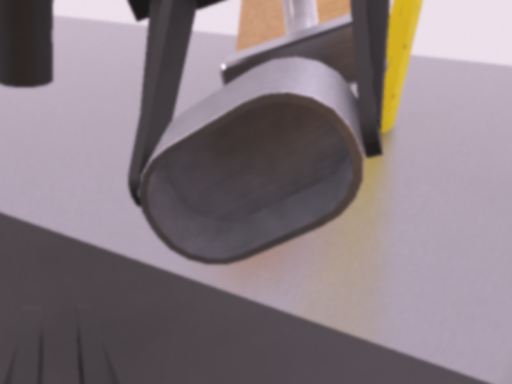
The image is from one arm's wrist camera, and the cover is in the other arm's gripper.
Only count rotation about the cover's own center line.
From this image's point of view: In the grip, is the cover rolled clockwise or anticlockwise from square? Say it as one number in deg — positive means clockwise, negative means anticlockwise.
-16
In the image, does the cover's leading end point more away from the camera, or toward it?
toward
